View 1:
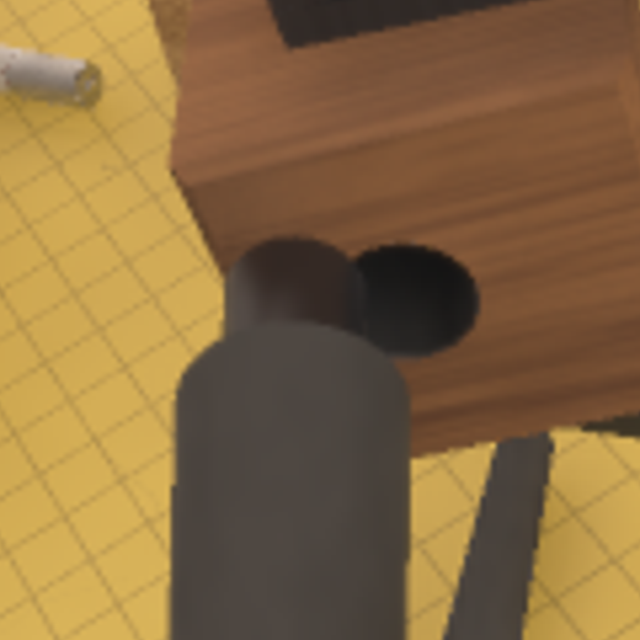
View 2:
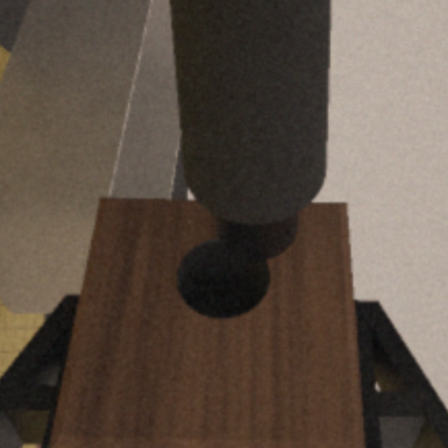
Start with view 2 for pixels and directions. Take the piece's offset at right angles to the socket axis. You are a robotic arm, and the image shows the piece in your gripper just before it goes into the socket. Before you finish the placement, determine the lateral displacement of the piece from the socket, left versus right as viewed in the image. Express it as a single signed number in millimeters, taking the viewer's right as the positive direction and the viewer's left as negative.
+4 mm
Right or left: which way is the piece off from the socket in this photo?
It's off to the right.
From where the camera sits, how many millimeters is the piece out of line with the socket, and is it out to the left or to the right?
4 mm, to the right
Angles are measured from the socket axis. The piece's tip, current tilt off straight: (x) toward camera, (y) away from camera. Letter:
y
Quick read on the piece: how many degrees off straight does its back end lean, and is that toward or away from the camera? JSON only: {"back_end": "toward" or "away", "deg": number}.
{"back_end": "toward", "deg": 2}
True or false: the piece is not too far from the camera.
False
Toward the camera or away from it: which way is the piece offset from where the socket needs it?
Away
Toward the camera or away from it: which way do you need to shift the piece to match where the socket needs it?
Toward
